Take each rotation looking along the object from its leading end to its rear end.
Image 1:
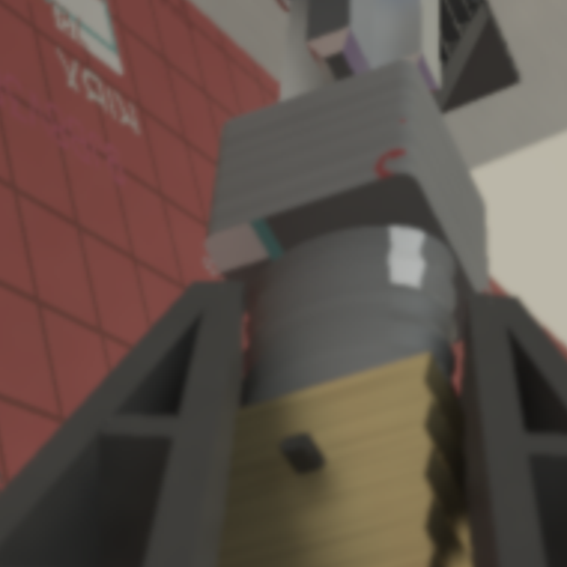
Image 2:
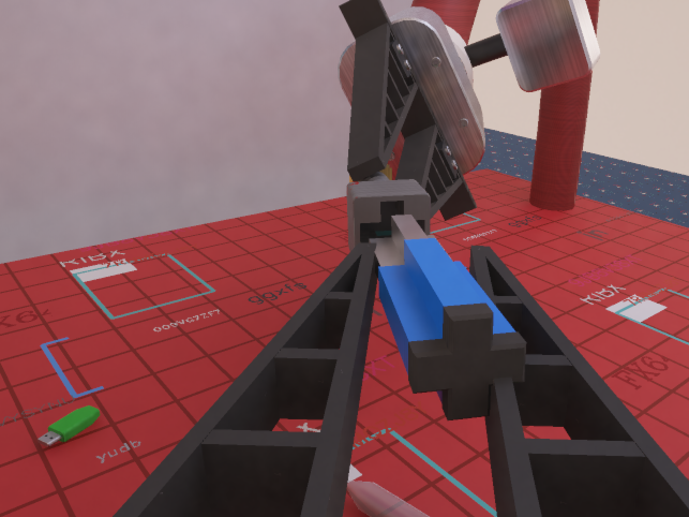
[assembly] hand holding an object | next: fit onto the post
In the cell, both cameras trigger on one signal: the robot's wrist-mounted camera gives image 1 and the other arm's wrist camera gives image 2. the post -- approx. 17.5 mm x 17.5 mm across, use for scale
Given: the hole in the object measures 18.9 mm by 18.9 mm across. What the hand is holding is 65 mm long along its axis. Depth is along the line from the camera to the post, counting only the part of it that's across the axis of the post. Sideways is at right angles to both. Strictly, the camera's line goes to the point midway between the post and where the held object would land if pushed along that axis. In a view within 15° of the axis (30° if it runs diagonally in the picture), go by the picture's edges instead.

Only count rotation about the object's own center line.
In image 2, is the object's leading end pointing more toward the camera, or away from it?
toward

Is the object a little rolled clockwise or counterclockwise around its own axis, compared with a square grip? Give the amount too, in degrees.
clockwise, 26°
